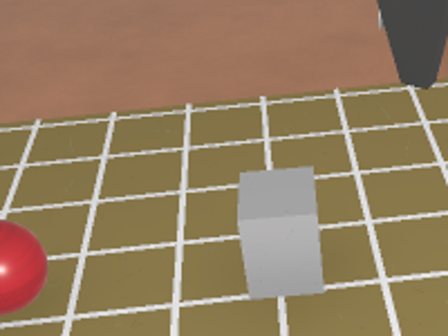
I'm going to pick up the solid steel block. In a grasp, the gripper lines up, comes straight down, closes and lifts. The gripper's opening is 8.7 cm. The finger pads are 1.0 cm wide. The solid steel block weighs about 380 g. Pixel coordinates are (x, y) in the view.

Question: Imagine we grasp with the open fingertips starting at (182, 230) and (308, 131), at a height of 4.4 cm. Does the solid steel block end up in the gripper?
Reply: No
